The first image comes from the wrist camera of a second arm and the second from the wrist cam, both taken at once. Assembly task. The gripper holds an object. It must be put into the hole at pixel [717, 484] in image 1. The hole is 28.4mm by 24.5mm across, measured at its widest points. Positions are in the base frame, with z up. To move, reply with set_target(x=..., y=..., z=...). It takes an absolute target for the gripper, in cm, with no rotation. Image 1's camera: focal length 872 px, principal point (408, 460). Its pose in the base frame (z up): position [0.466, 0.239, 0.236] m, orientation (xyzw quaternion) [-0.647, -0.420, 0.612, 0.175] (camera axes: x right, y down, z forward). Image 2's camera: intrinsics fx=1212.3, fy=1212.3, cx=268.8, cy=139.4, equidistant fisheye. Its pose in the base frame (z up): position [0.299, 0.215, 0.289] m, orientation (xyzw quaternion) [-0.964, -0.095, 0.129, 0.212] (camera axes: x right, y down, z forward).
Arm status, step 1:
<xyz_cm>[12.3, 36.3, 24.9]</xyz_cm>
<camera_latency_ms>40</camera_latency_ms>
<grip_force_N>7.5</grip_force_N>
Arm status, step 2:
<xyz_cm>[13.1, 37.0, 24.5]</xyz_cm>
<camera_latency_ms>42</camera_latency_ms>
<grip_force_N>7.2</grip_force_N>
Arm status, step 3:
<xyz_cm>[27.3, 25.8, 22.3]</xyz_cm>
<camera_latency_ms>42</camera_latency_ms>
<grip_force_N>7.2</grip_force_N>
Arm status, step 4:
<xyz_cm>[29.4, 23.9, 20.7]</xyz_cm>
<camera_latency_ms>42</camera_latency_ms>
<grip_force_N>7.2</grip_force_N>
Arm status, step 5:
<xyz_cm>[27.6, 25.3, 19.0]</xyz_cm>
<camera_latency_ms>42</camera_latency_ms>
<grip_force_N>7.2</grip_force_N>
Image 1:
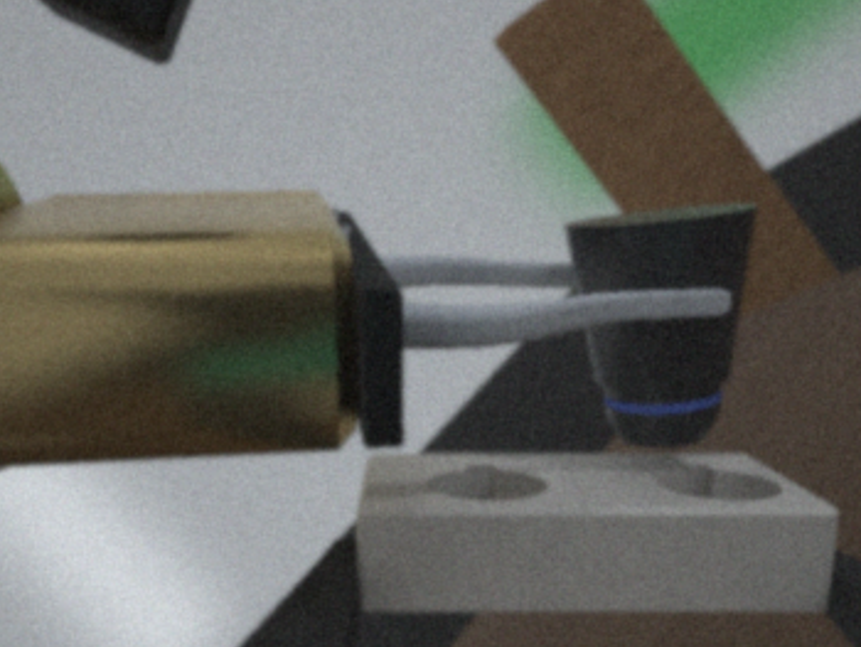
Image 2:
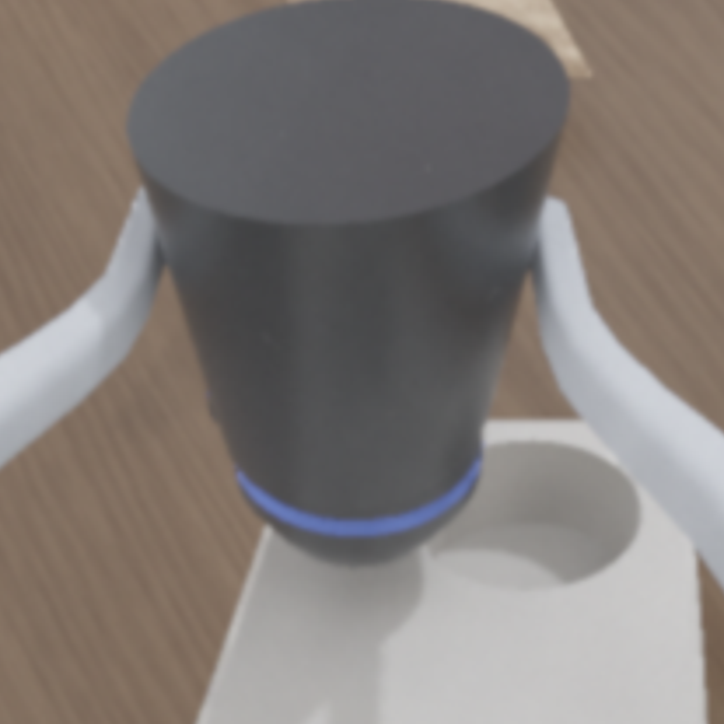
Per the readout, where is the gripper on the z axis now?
19.0 cm
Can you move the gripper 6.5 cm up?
set_target(x=27.6, y=25.3, z=25.5)
